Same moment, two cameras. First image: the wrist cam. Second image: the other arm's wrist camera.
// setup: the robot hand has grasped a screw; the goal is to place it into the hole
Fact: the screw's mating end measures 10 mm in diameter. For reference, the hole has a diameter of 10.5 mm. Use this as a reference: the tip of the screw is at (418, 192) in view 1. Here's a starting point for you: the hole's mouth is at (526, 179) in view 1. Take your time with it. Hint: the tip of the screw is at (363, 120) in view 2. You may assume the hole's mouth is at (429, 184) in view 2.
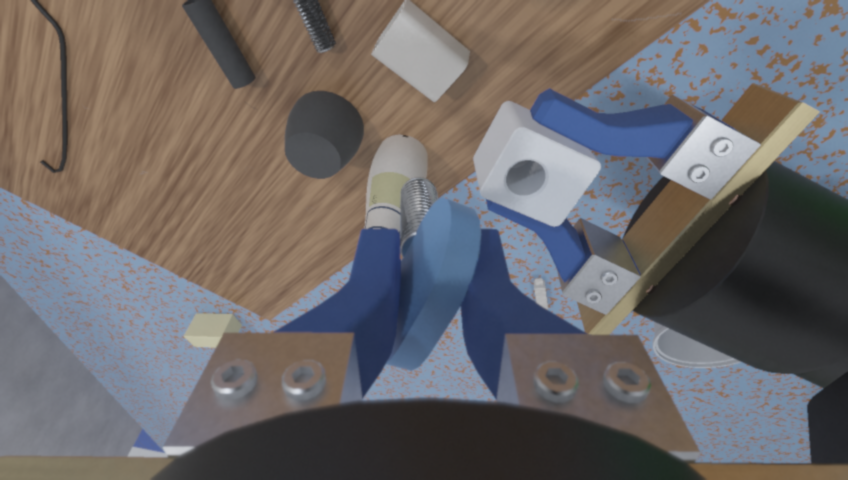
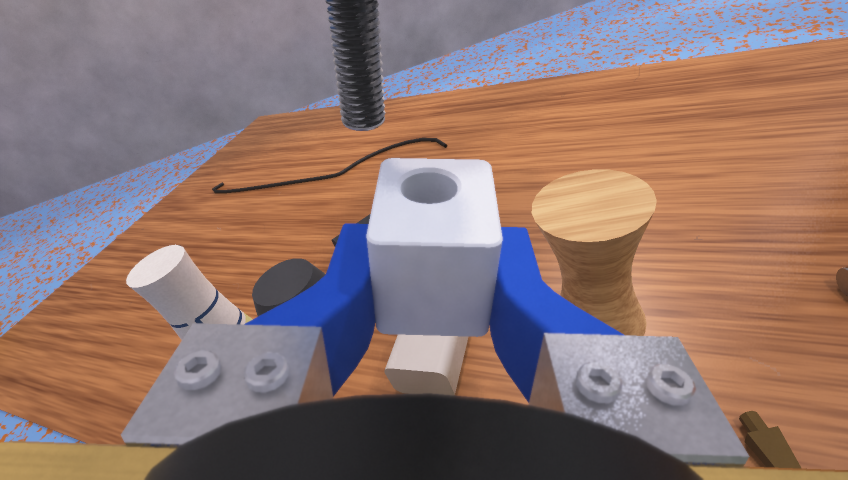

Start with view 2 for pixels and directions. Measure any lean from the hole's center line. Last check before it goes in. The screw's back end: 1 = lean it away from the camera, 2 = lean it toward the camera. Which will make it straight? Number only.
1
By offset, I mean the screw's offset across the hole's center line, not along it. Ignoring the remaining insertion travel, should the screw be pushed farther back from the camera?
No.
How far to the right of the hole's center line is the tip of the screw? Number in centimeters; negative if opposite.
-1.25
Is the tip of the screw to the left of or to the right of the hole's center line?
Left
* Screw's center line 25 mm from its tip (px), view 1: (421, 245)
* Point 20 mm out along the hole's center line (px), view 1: (541, 217)
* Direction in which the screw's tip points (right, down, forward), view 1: [-0.03, -0.56, 0.83]
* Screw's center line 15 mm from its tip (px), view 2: (357, 53)
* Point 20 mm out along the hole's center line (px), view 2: (430, 75)
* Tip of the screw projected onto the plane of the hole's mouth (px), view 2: (363, 122)
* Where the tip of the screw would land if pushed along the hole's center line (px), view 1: (418, 192)
